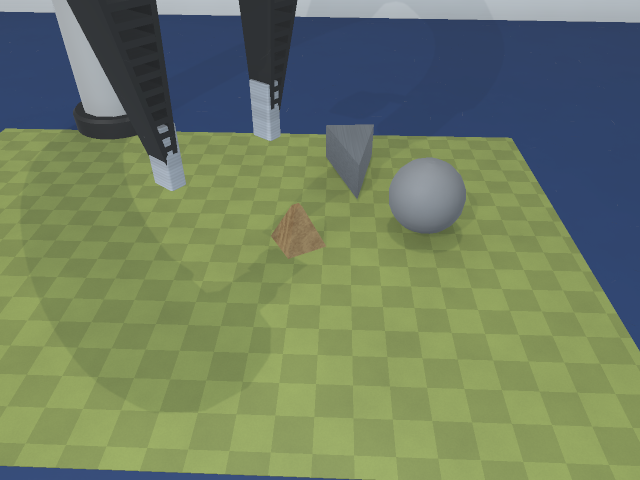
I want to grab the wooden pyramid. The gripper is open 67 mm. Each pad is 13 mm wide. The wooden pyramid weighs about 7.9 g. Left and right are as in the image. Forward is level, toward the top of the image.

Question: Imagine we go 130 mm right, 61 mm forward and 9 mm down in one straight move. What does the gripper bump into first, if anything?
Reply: Nothing
